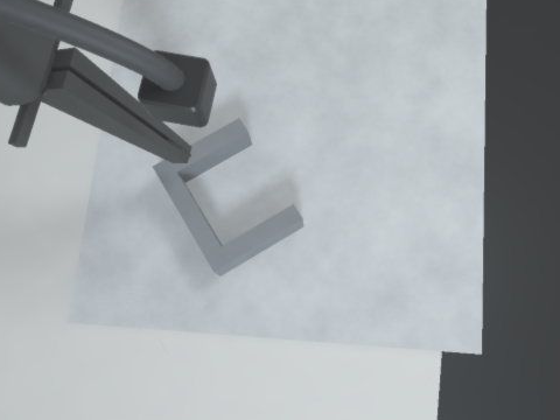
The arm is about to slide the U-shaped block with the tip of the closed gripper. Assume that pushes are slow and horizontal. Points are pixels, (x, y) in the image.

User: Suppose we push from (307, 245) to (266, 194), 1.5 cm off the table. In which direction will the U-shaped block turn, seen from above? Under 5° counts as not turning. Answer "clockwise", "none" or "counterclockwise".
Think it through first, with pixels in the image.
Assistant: In the image, it goes mostly up.
The center of mass is at (219, 203).
The push's line passes right of the center of mass.
Pushing up, right of the center of mass, turns it counterclockwise.
Answer: counterclockwise
